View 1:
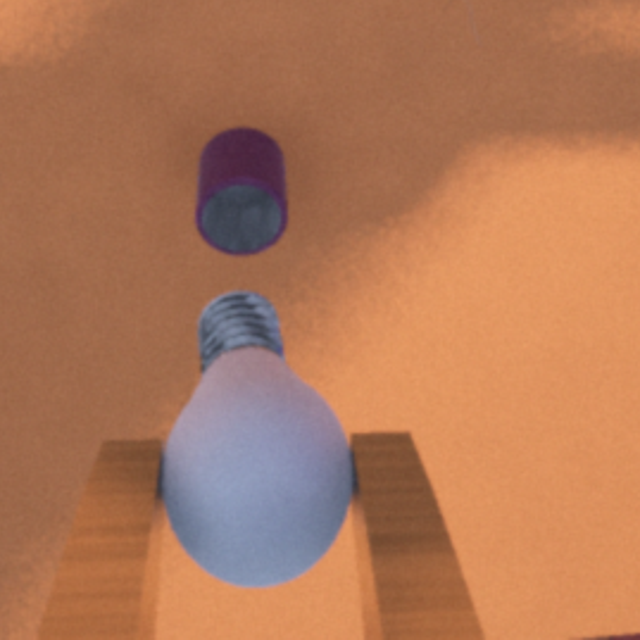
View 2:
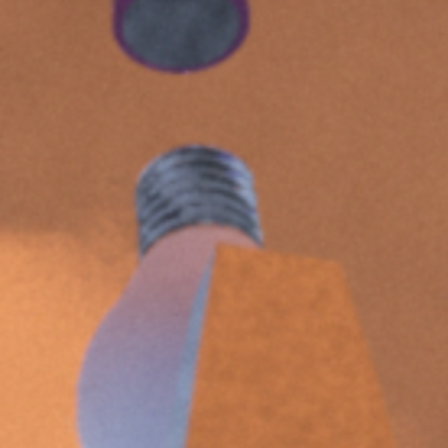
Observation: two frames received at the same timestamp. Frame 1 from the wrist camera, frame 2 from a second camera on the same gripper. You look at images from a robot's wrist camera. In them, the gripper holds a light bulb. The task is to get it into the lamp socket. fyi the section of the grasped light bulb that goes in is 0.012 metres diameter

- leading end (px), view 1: [237, 320]
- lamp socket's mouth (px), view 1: [241, 218]
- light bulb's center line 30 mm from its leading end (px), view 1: [261, 501]
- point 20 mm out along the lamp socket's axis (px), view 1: [241, 301]
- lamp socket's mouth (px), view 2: [181, 25]
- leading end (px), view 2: [194, 185]
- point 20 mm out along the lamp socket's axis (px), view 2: [188, 156]
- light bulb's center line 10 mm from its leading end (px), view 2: [201, 258]
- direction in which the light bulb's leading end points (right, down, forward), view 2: [-0.08, -0.53, 0.85]
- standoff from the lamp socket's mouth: 23.4 mm
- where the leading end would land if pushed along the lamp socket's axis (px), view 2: [184, 29]
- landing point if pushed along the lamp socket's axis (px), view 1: [238, 221]
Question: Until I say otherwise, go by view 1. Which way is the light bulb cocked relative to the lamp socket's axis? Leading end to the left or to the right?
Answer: left
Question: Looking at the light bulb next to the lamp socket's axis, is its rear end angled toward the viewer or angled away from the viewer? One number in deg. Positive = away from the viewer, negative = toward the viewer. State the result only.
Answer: 0
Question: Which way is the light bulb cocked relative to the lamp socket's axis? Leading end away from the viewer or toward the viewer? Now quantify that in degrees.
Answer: 0°
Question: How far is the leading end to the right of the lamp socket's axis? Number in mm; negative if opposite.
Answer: -0.5
